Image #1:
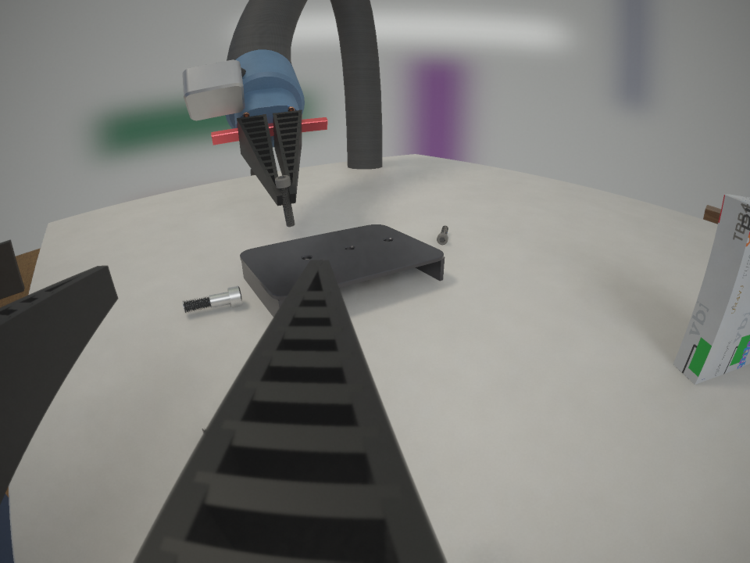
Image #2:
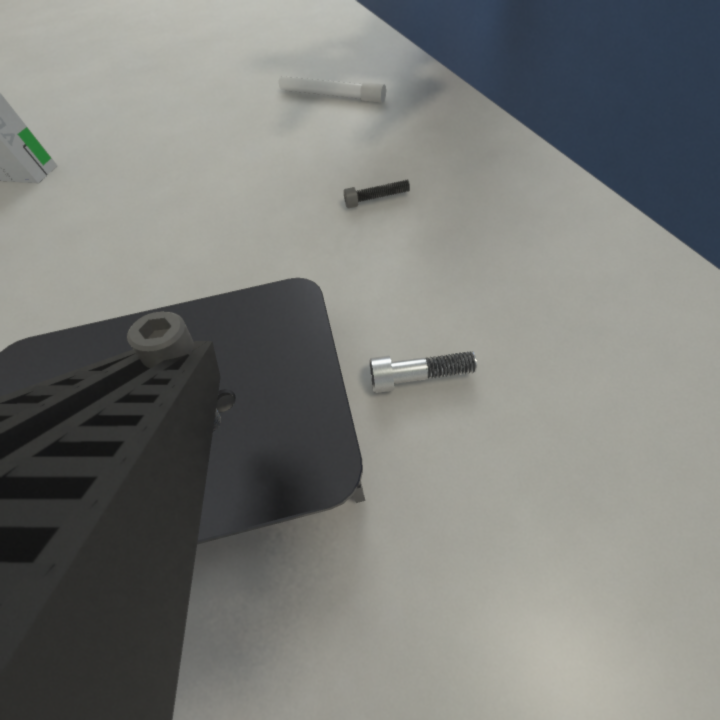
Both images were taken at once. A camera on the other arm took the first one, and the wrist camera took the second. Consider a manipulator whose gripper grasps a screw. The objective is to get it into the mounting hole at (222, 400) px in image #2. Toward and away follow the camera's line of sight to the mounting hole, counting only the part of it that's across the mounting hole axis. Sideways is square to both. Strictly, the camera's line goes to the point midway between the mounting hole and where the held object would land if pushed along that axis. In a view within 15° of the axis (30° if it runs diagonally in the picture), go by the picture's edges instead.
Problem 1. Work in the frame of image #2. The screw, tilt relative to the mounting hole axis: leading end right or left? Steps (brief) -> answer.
Leading end at (208, 422)
30 mm back along its center line: (161, 340)
If it were straight, that would be at (135, 355)
The difference has a component of 29.8 px right
At about 6.17 px/mm, that's 29.8 / 6.17 = 4.8 mm
Its tail end leans asin(4.8 / 30) = 9° that way, so its leading end points left
Answer: left
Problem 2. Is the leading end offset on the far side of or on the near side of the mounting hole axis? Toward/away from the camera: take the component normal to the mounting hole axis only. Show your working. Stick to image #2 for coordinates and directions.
Image #2: leading end at (208, 422), mounting hole at (222, 400)
Image #1: leading end at (290, 225), mounting hole at (306, 257)
Let g be the gap along the axis, d the offset away from image #2's camera, and s the offset to the right in image #2
s ≈ -6.4 mm
In image #2 it looks -2.1 mm out along the axis: 0.58 g + 0.81 d + 0.04 s = -2.1
In image #1 it looks 21.7 mm out along the axis: 0.93 g - 0.2 d - 0.3 s = 21.7
Solving: g = 18.0 mm, d = -15.2 mm
Answer: near side
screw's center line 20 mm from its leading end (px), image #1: (285, 196)
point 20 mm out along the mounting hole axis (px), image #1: (304, 227)
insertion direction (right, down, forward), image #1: [0.00, 0.91, 0.42]
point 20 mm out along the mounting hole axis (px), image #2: (192, 366)
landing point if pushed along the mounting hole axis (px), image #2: (235, 447)
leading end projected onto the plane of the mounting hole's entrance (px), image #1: (292, 250)
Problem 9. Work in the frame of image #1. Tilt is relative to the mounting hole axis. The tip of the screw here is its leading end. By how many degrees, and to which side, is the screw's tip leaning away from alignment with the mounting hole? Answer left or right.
6 degrees, right
